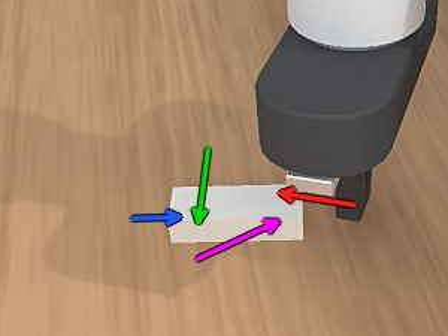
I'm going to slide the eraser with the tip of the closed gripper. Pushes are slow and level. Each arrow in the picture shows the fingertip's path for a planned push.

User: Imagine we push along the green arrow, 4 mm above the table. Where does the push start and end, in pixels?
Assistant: From (208, 149) to (198, 222)

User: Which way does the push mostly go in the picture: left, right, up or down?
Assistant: down

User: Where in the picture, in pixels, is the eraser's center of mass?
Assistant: (237, 213)

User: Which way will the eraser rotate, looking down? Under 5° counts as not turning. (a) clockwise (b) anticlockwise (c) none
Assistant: b
